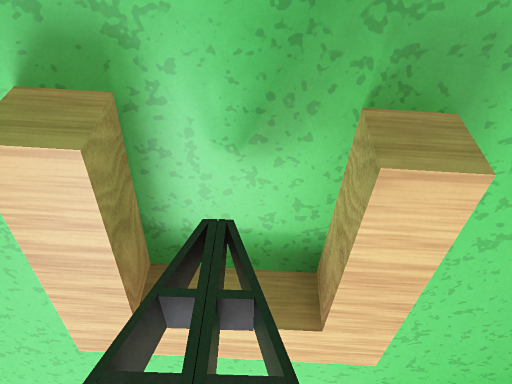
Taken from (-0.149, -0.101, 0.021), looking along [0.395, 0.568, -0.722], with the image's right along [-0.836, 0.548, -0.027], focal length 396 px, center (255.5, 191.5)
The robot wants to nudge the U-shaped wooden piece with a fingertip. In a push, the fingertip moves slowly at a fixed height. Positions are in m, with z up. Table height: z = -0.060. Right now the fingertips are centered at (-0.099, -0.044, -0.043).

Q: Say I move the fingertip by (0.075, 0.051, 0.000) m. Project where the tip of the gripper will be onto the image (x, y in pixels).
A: (145, 366)

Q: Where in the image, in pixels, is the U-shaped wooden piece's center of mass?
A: (232, 271)

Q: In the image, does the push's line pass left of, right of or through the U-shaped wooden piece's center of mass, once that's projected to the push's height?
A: Left of it

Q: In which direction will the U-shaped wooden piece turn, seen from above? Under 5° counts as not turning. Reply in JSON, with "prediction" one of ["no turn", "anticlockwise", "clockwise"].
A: {"prediction": "anticlockwise"}

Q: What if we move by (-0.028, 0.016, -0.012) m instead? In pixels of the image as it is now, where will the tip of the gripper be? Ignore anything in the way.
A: (343, 195)

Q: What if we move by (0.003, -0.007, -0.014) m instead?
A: (198, 180)

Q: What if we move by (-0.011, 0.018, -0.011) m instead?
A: (289, 221)

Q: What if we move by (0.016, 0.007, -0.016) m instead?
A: (196, 220)
